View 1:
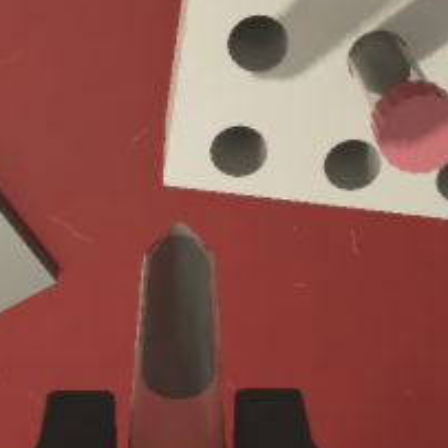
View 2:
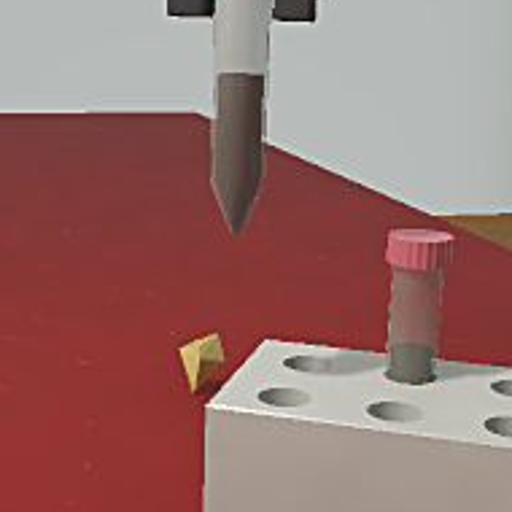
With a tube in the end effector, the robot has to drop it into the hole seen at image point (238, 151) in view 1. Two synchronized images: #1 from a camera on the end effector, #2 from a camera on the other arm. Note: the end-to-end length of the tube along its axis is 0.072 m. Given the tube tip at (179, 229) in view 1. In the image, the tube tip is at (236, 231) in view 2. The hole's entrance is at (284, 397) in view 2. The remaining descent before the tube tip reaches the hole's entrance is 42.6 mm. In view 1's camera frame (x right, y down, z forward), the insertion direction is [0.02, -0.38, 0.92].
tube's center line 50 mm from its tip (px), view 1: (177, 420)
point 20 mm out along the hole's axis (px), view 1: (244, 192)
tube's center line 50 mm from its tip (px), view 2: (241, 33)
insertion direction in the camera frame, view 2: [-0.02, 0.96, 0.26]
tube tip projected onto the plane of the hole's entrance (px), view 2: (231, 386)
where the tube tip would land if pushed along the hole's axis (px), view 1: (180, 134)

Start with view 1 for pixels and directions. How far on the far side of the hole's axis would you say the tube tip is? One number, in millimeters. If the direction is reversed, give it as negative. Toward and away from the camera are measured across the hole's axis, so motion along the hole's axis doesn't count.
-5.9

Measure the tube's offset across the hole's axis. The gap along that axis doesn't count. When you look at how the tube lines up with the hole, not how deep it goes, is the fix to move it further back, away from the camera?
Yes
